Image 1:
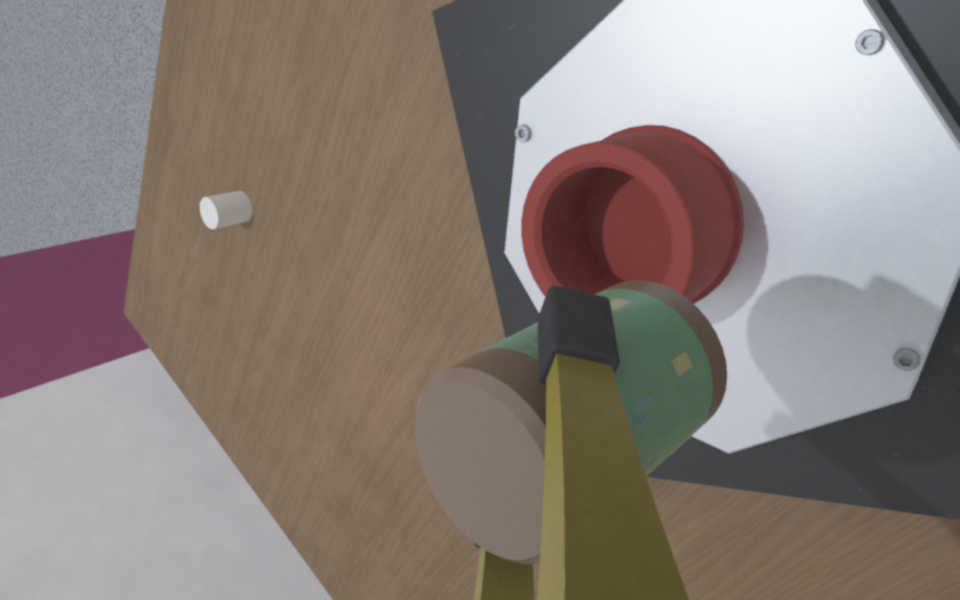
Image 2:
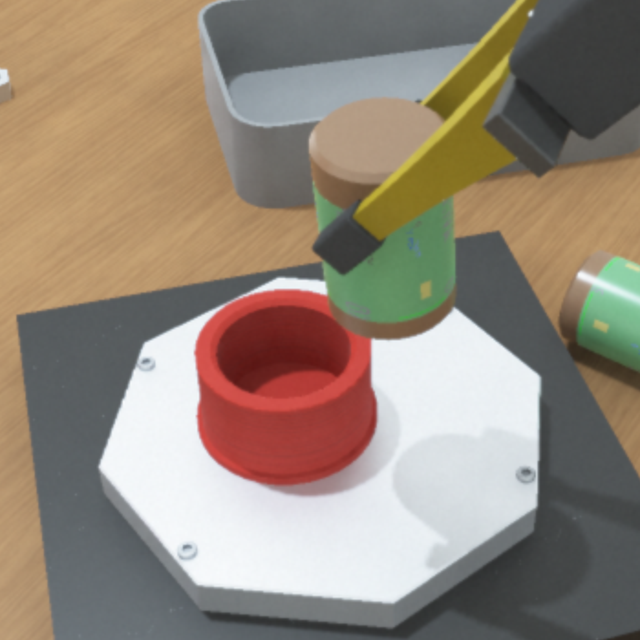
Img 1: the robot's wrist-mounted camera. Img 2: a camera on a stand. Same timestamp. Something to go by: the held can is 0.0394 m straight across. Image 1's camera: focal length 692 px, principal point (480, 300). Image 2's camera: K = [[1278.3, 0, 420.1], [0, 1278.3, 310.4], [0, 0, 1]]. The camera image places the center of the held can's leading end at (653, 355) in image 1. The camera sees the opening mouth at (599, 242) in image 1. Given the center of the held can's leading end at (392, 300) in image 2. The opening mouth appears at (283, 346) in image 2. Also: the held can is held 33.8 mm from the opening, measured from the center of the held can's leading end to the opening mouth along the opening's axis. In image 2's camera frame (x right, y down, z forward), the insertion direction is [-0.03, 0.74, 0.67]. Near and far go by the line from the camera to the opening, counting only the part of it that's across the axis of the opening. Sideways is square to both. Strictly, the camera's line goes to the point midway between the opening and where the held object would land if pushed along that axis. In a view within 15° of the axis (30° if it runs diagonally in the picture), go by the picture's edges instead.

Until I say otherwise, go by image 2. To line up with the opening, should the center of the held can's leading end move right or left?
left

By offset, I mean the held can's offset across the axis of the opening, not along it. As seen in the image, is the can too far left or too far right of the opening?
Too far right

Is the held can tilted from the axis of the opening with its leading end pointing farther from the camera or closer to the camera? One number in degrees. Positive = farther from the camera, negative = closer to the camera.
1

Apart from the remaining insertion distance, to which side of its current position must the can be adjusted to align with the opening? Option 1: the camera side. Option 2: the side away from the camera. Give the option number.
2

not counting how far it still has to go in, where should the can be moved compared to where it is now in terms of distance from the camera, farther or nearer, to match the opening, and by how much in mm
farther, 16.2 mm
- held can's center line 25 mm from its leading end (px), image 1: (595, 394)
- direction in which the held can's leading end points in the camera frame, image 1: [0.68, -0.29, 0.67]
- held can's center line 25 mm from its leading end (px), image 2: (387, 237)
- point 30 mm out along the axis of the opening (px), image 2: (279, 277)
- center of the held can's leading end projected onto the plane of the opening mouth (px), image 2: (390, 377)
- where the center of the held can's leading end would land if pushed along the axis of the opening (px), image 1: (707, 314)

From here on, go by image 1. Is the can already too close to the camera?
Yes
